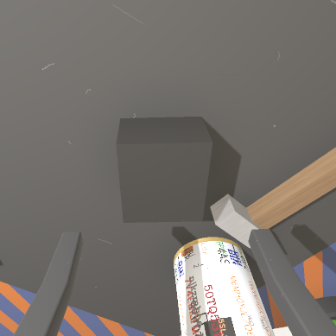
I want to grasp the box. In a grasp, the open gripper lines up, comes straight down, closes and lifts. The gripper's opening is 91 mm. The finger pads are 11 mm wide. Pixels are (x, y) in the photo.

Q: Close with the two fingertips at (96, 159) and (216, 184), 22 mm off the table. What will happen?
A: It's held firmly, and lifts cleanly.
